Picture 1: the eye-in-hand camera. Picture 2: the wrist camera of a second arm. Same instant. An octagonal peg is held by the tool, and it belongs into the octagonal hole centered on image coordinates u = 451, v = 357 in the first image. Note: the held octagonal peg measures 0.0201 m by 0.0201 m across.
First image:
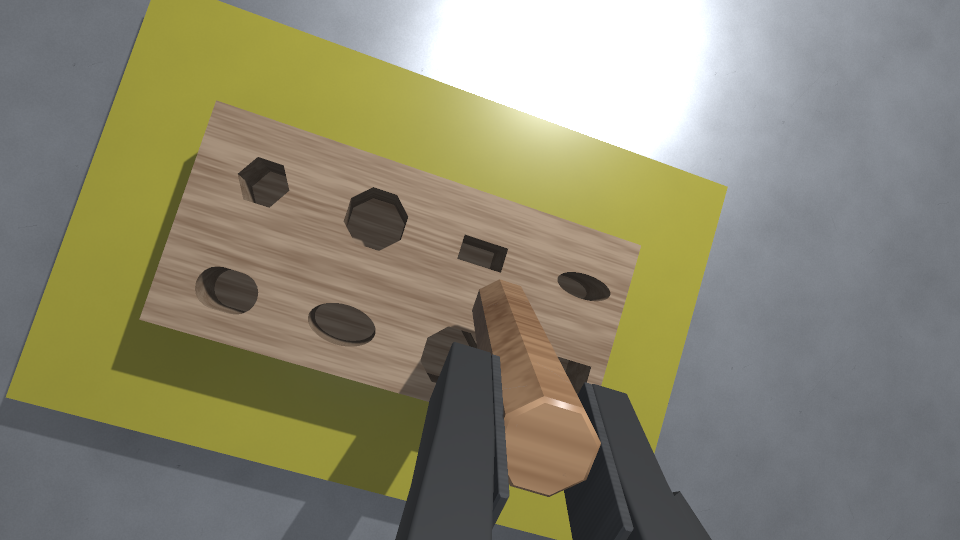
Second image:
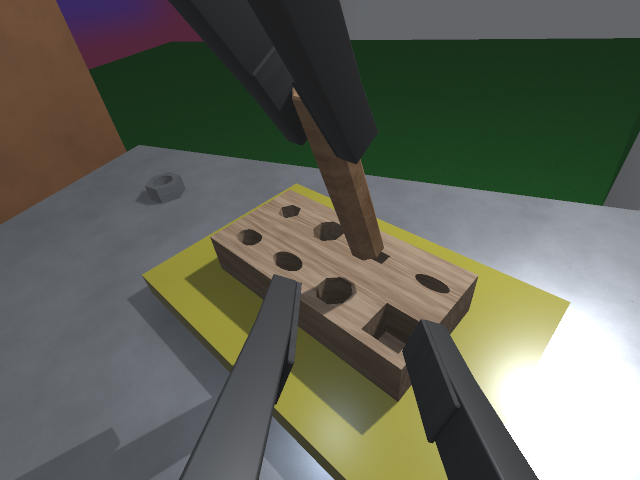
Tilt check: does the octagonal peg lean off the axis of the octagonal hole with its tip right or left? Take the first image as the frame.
Right

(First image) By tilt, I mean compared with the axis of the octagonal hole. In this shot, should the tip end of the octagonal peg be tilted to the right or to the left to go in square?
It should be tilted to the left.

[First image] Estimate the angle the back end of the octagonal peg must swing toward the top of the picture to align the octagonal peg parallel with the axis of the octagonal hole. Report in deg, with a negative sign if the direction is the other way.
13

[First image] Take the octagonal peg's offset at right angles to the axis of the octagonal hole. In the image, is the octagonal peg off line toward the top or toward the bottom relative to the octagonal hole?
Toward the top
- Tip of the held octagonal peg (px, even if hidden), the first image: (501, 307)
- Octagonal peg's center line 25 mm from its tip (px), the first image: (507, 326)
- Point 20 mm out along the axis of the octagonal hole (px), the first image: (458, 362)
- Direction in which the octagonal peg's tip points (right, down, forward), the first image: [-0.04, -0.20, 0.98]
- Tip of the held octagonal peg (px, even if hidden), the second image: (367, 247)
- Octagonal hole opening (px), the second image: (334, 290)
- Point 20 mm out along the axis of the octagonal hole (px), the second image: (332, 268)
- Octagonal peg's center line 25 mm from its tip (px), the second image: (358, 221)
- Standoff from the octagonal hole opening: 24.5 mm
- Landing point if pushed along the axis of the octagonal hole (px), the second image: (367, 275)
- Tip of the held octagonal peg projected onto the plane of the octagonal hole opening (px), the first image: (488, 305)
